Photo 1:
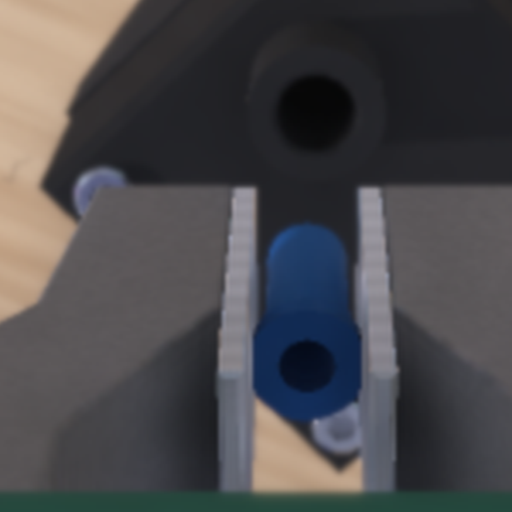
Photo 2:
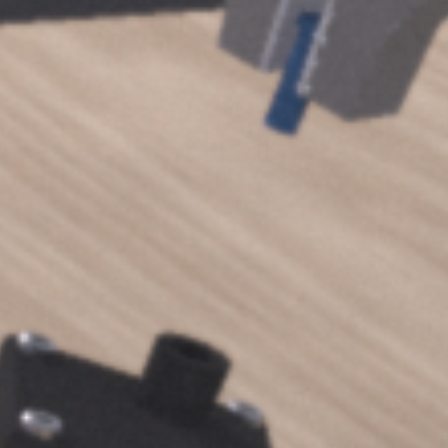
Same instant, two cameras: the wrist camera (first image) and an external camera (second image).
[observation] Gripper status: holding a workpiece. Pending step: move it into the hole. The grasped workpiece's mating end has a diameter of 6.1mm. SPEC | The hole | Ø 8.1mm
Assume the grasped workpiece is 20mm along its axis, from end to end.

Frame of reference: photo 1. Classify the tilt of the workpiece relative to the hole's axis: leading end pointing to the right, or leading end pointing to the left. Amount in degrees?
0.0°

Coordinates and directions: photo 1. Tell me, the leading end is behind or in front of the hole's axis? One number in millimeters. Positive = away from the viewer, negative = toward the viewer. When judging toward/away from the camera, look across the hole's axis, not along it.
-0.3
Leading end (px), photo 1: [307, 260]
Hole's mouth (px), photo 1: [316, 114]
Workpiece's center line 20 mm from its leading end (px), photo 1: [307, 366]
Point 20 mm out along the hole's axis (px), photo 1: [317, 176]
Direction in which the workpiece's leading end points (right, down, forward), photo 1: [0.00, -0.36, 0.93]
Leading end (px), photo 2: [279, 128]
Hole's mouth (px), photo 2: [193, 350]
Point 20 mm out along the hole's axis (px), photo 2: [235, 247]
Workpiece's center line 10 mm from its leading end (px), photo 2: [301, 74]
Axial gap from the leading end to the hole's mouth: 42.2 mm
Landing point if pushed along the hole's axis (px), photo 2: [191, 348]
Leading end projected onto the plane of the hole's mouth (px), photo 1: [307, 111]
